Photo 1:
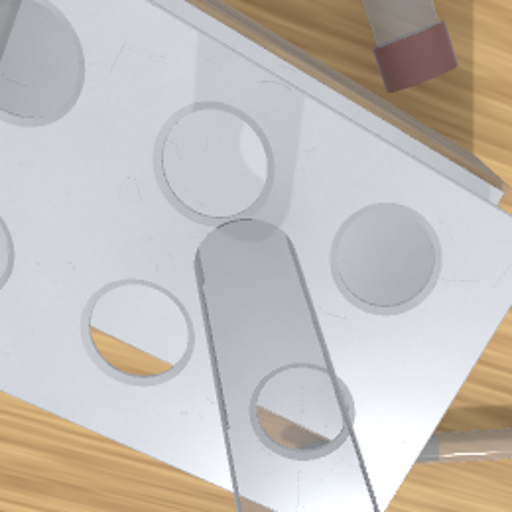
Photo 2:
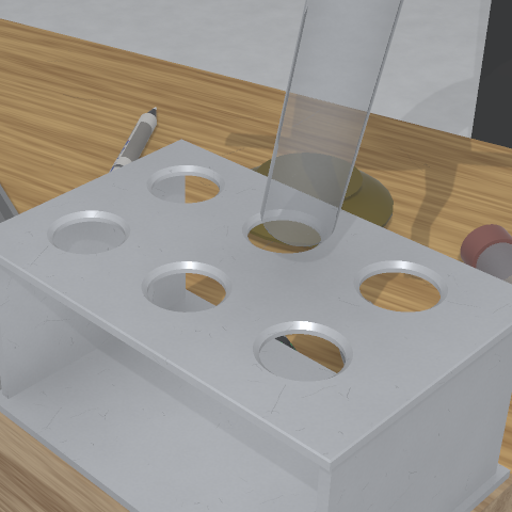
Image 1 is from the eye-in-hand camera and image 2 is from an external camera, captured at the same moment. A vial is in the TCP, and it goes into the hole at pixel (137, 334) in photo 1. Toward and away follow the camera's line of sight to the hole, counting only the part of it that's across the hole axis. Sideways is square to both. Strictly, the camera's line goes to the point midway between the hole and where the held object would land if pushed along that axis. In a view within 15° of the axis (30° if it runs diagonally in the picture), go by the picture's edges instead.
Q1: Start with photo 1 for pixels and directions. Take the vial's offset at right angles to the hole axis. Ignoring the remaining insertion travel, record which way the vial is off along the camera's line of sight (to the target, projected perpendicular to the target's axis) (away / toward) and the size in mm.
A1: Toward, 25.7 mm
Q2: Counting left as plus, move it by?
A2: 12.3 mm
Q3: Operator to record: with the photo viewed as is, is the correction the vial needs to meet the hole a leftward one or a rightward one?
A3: Leftward
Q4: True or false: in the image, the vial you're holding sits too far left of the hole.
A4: False
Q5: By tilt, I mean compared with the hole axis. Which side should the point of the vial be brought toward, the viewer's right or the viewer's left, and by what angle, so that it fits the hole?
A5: The viewer's right, 17°
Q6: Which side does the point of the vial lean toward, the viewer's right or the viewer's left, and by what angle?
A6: The viewer's left, 17°
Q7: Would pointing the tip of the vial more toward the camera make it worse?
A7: Yes
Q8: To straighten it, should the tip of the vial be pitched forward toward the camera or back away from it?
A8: The tip should be pitched back away from the camera.
